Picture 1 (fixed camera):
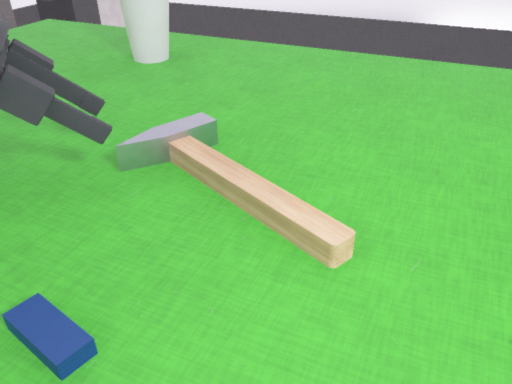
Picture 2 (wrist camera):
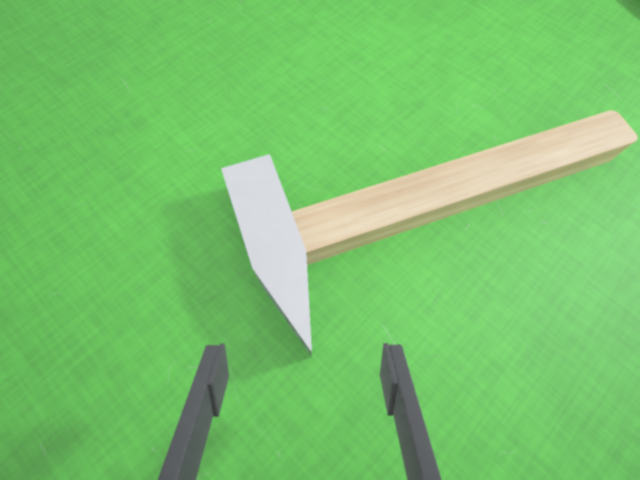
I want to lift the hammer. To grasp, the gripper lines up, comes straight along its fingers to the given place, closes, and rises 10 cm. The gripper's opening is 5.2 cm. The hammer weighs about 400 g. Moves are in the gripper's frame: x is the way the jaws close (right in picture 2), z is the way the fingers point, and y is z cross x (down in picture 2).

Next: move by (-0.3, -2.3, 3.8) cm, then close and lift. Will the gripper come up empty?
Yes.

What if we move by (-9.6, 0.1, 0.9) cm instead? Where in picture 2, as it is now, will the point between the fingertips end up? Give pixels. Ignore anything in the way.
(36, 342)

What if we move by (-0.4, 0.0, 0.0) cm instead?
(293, 358)

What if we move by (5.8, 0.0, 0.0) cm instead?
(475, 358)
